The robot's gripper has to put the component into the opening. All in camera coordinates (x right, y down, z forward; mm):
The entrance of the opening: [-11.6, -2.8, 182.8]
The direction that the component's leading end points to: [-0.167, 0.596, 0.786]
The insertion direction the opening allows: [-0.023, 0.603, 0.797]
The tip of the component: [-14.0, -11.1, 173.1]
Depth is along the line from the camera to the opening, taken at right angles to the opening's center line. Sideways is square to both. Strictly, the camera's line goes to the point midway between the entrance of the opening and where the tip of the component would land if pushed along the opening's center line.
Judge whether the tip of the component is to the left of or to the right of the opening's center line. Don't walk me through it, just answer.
left
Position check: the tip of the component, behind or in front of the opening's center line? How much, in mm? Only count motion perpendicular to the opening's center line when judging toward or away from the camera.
behind, 1 mm
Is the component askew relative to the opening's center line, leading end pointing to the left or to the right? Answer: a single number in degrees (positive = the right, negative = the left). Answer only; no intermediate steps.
-8
